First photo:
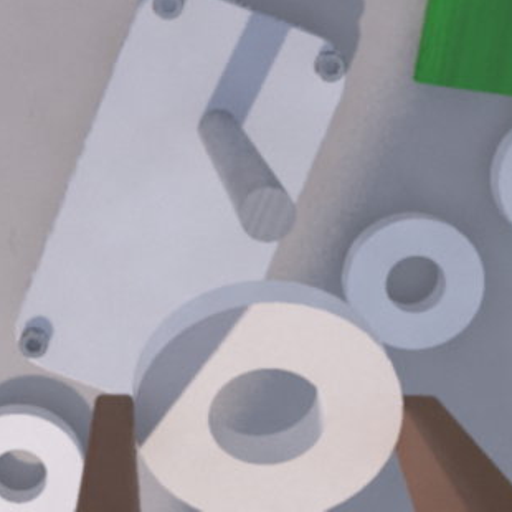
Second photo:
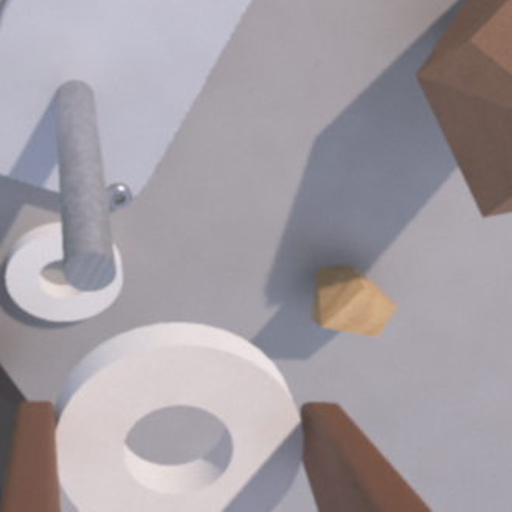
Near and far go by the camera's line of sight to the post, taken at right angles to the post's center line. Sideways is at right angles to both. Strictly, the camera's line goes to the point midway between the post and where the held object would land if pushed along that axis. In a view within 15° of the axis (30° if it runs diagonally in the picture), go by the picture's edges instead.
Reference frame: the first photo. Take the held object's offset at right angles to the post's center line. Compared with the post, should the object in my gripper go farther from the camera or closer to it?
It should go closer to the camera.
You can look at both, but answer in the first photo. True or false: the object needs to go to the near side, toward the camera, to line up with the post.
True
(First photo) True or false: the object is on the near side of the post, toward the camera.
False
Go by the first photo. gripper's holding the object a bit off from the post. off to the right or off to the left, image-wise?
to the left
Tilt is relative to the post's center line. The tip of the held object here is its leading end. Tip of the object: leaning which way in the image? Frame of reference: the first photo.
Right
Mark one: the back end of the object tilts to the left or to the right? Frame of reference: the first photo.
left
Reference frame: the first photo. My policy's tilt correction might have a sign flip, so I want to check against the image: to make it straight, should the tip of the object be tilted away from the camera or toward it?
The tip should be tilted away from the camera.
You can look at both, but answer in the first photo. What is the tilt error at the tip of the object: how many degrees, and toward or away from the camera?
10° toward the camera
